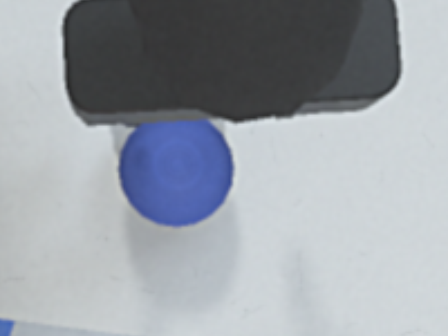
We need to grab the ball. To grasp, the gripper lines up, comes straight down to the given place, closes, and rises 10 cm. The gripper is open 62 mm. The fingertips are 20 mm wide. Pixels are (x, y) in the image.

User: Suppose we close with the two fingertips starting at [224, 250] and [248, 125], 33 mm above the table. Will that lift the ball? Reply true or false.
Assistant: false
